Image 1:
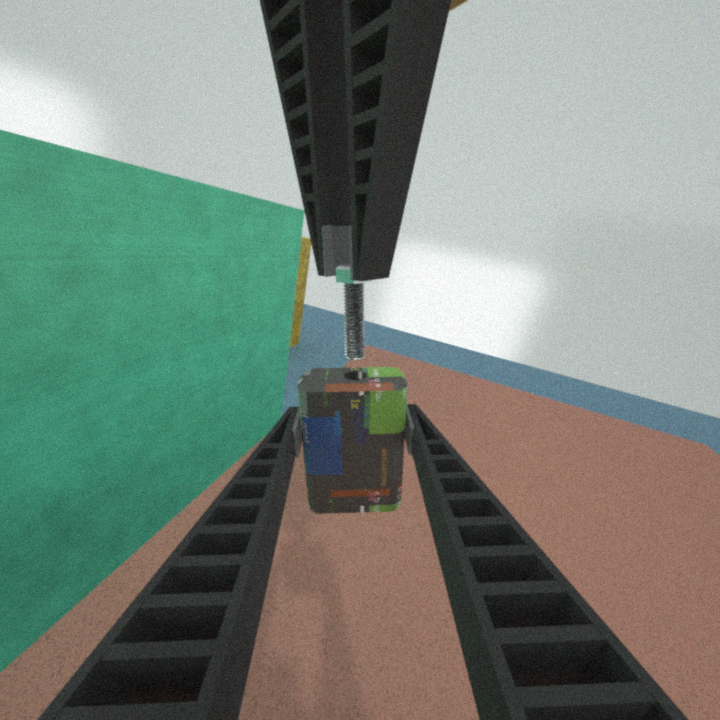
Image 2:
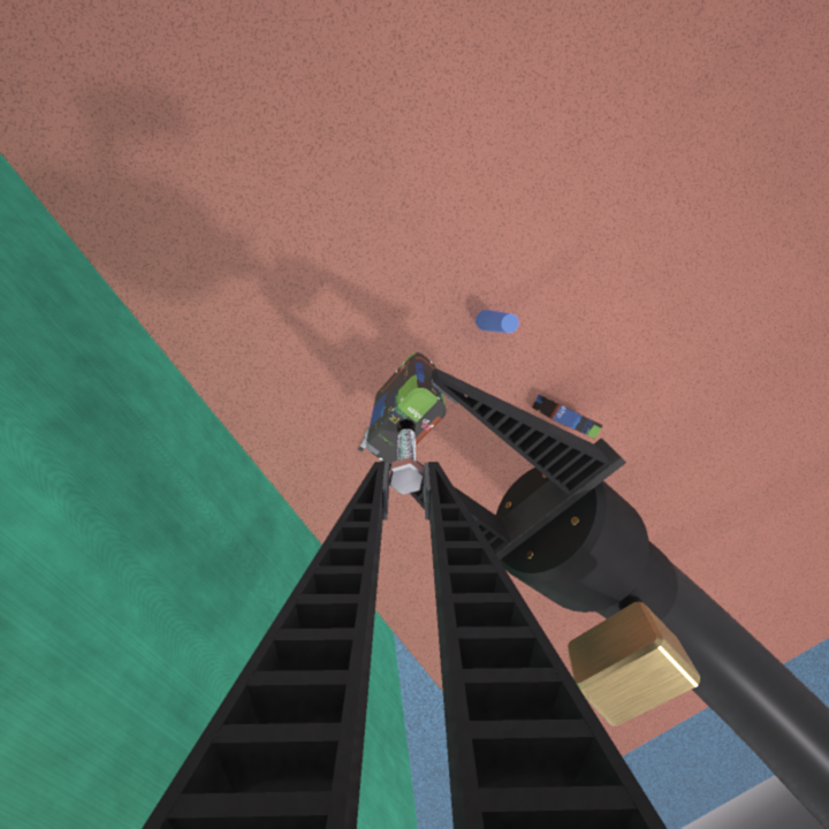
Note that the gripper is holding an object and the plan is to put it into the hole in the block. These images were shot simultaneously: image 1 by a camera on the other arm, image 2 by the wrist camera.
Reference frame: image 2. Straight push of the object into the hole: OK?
Yes. It's lined up and straight, so push it straight in.
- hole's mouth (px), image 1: x=355, y=375
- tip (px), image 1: x=354, y=356
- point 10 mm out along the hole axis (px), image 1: x=354, y=352
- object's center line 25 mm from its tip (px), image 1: x=353, y=293
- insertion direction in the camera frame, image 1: [0.01, 0.93, 0.37]
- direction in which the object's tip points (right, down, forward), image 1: [0.01, 0.93, 0.37]
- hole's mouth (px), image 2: x=406, y=427
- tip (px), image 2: x=406, y=436
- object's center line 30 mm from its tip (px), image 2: x=406, y=473
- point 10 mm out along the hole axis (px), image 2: x=406, y=437
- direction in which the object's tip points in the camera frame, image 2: [-0.02, -0.42, 0.91]
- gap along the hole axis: 8.3 mm
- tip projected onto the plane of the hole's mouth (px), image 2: x=406, y=427
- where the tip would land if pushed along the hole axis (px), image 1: x=355, y=375
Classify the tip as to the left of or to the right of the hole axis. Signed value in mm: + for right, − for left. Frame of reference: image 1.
0.0
